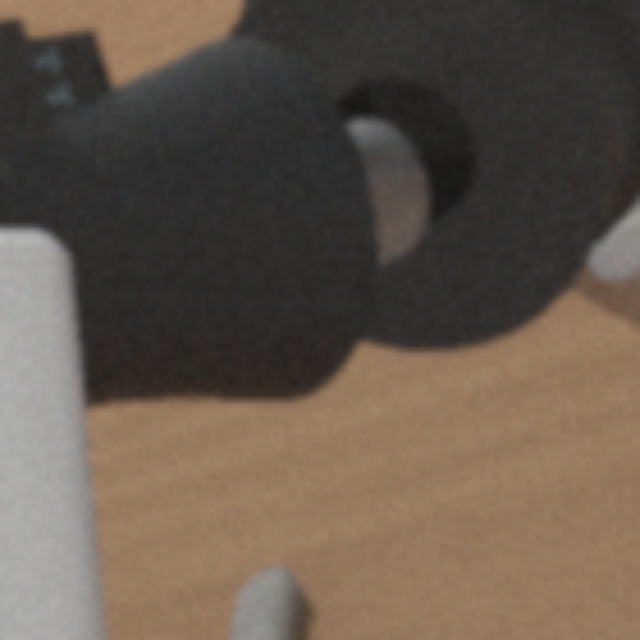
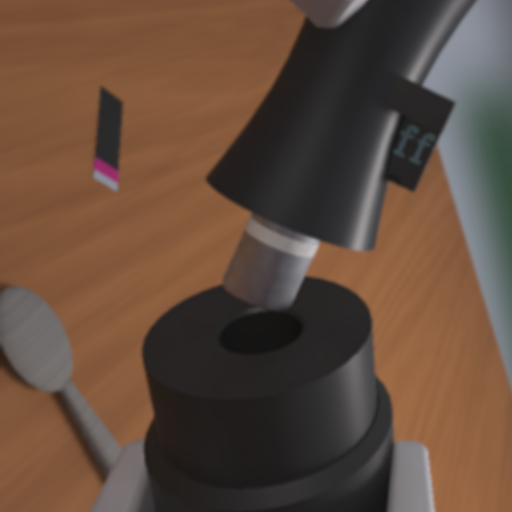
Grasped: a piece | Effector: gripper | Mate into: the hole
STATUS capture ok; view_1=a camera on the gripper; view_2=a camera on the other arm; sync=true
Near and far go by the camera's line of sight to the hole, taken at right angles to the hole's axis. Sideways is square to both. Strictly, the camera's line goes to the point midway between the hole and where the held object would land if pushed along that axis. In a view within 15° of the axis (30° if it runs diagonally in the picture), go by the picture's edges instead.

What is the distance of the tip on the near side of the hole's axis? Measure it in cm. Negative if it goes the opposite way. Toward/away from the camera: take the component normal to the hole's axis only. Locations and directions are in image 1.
0.02
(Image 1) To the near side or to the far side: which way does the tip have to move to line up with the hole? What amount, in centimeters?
0.02 cm to the far side
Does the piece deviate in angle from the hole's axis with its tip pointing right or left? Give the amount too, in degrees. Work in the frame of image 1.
30 degrees right
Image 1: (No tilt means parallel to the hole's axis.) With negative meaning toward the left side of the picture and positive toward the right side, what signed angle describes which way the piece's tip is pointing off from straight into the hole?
+30°
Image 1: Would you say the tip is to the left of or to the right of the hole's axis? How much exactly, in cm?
0.01 cm right
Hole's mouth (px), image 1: [397, 157]
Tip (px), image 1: [380, 188]
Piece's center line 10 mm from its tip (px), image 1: [219, 224]
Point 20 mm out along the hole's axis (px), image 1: [270, 364]
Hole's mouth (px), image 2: [260, 329]
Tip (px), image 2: [255, 295]
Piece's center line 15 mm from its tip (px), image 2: [324, 142]
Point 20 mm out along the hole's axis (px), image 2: [234, 120]
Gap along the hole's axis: 0.37 cm
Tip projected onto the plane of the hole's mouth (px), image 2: [260, 330]
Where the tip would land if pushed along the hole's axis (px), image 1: [400, 155]
